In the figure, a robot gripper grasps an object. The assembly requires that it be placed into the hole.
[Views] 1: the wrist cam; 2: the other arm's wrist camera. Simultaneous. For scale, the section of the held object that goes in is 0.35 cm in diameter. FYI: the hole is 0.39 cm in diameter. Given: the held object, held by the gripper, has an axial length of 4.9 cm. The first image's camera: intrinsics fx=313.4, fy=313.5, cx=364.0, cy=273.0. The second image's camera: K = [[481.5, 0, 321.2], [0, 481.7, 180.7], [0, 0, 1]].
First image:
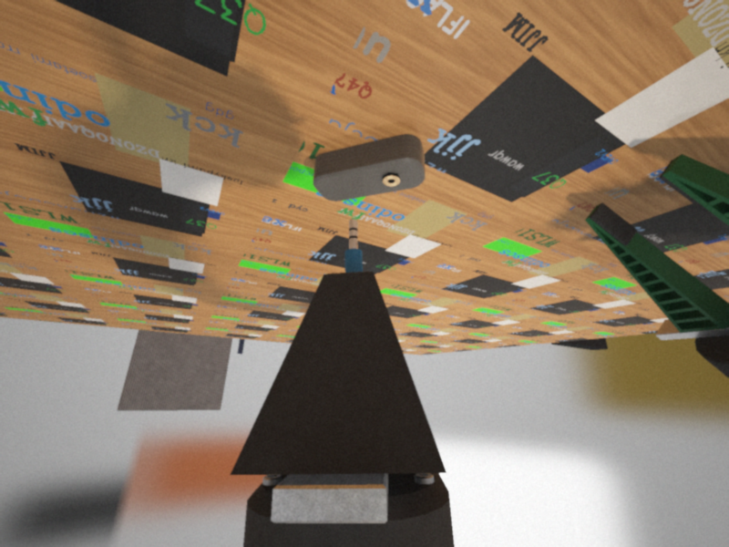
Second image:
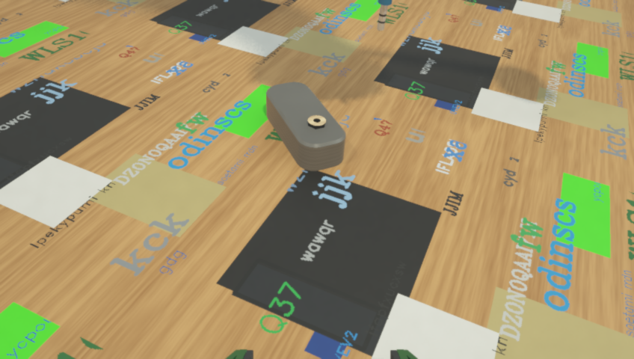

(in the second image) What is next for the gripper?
Tilt the object's rear end 3° further from the camera, pivoting on its tip. Shift the object 27.2 mm to the left and 23.0 mm nearer to the camera. Then push it straight in.
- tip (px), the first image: (353, 220)
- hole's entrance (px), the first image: (391, 181)
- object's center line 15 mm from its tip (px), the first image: (353, 254)
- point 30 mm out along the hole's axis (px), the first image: (391, 230)
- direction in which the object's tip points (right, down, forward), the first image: [-0.03, -0.94, 0.34]
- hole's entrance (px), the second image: (316, 120)
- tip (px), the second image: (380, 29)
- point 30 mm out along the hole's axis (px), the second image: (320, 68)
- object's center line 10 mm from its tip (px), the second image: (383, 10)
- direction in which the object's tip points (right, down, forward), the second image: [-0.07, 0.71, 0.70]
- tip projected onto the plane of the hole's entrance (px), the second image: (369, 102)
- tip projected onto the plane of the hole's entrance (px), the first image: (357, 138)
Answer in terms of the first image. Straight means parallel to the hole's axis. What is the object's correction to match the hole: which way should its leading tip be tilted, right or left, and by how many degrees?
Right, 3 degrees
